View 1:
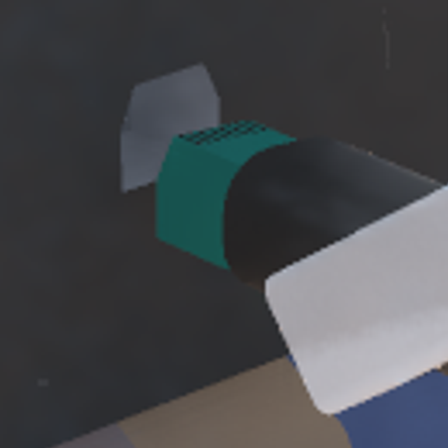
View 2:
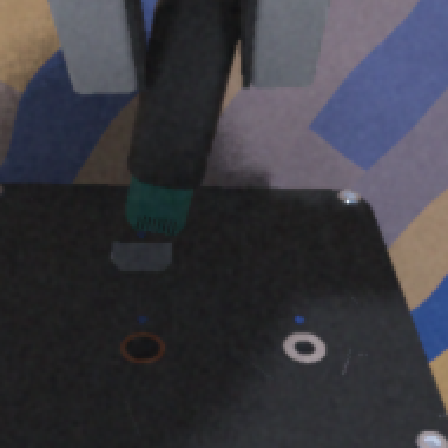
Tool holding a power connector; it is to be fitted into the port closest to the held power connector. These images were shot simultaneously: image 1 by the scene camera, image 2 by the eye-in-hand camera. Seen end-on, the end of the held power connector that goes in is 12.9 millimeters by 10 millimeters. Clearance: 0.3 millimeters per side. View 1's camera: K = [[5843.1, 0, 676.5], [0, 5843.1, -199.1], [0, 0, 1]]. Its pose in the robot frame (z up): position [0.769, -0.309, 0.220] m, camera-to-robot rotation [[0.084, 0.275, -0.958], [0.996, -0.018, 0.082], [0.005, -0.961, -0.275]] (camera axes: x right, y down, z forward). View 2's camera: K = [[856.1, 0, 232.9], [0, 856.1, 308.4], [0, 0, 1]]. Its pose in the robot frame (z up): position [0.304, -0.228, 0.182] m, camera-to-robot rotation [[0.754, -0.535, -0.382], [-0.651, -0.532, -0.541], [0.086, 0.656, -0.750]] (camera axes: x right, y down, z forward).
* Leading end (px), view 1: (208, 175)
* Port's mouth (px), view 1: (170, 124)
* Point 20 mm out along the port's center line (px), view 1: (316, 169)
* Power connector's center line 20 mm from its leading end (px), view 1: (333, 230)
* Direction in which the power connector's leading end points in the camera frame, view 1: [-0.65, -0.21, 0.73]
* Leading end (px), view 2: (155, 219)
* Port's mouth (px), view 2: (141, 256)
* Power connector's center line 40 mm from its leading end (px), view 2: (191, 49)
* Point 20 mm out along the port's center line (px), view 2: (142, 180)
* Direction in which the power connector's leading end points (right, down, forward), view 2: [-0.23, 0.74, 0.63]
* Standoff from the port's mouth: 8.1 mm
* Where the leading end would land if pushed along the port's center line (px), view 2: (154, 249)
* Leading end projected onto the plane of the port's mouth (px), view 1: (150, 157)

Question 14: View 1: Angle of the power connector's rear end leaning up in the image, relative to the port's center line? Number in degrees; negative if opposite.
-4

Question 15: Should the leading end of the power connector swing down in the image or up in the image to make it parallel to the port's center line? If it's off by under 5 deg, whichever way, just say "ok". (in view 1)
ok

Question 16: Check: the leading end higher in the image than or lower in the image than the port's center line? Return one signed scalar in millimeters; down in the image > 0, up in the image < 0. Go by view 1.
3.6

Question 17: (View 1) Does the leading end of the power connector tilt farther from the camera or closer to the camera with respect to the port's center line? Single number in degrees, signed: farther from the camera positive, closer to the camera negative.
8

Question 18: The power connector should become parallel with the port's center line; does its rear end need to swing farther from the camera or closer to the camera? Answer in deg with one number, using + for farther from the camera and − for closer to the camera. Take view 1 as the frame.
8

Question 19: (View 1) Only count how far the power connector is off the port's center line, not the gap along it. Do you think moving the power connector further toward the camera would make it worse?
Yes

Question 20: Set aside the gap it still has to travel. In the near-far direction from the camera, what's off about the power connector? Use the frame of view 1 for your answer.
It's too near the camera.
